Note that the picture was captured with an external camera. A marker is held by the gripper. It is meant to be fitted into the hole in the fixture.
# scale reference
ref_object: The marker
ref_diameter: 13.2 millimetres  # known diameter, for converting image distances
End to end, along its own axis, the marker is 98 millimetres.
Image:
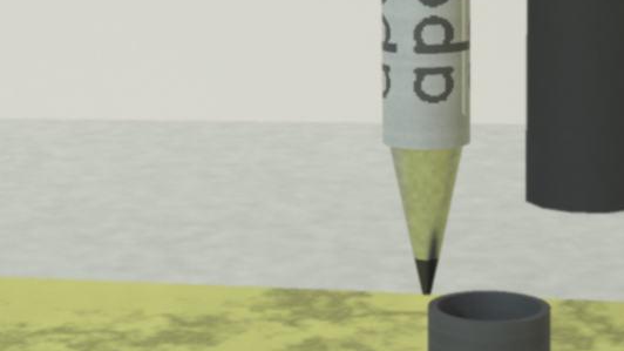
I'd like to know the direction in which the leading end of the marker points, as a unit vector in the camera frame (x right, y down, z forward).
[0.04, 0.98, 0.19]
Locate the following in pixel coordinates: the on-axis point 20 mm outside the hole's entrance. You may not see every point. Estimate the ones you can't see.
(489, 176)
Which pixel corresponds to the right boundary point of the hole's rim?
(541, 307)
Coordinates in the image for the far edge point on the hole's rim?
(488, 292)
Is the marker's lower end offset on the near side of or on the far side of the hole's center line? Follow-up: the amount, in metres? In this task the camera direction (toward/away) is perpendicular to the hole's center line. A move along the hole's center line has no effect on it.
Far side, 0.006 m
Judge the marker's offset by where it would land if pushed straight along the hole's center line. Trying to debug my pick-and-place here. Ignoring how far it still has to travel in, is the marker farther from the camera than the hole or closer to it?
Farther
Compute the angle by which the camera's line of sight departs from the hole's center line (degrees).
74°
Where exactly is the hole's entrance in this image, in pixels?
(488, 306)
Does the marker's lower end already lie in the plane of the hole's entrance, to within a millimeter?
Yes
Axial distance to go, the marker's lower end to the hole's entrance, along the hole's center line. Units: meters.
0.000 m
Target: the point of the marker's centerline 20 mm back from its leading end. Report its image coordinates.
(426, 167)
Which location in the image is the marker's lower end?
(426, 294)
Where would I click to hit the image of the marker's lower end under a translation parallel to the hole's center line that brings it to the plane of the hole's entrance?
(426, 295)
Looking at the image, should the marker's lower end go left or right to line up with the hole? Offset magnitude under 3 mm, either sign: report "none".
Right
